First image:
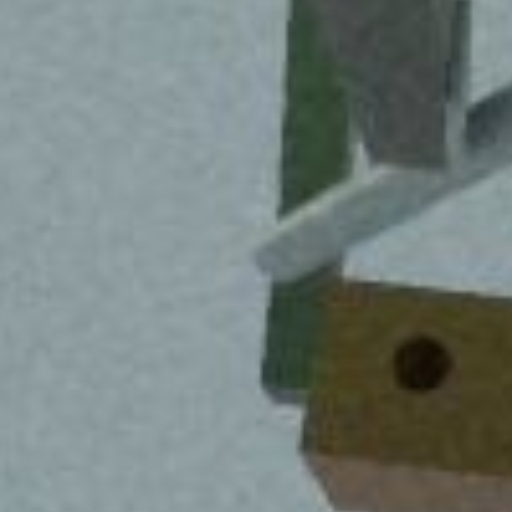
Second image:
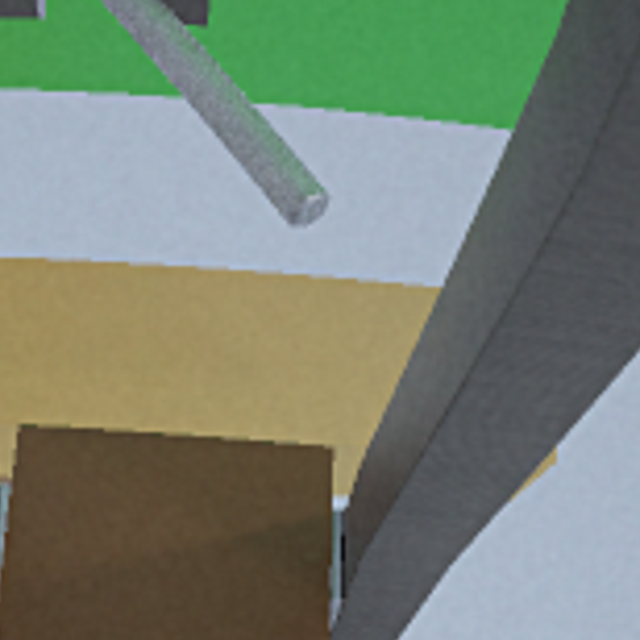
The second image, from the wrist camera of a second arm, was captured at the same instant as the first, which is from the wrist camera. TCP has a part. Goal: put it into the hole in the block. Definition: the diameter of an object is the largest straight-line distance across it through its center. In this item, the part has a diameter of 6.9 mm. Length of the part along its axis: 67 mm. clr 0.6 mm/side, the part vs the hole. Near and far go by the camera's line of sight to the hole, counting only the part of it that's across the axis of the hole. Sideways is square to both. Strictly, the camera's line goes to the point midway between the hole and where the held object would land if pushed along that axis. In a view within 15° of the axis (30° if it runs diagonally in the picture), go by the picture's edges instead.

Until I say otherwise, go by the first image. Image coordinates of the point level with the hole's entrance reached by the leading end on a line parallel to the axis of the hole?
[324, 359]

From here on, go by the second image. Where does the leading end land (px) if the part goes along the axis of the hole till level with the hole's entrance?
[306, 493]

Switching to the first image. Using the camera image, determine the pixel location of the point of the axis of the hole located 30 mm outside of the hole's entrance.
[402, 294]

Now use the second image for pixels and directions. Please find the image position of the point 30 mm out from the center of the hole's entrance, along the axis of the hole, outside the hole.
[206, 275]

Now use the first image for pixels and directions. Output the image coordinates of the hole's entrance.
[421, 363]

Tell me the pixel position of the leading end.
[275, 255]

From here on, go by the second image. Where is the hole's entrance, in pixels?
[194, 480]

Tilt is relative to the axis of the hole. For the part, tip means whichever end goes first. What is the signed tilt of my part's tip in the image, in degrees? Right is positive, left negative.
36°

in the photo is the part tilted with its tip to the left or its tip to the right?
right

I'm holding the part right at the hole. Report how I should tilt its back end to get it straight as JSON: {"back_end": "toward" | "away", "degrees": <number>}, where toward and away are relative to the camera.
{"back_end": "away", "degrees": 6}

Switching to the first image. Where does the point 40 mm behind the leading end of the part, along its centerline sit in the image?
[462, 151]

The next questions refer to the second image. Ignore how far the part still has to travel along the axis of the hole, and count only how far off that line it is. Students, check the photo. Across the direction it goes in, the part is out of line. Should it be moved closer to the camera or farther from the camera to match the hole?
Closer

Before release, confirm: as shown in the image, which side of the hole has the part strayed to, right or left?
Right

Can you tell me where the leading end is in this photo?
[311, 212]

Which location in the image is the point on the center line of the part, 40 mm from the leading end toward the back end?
[152, 24]
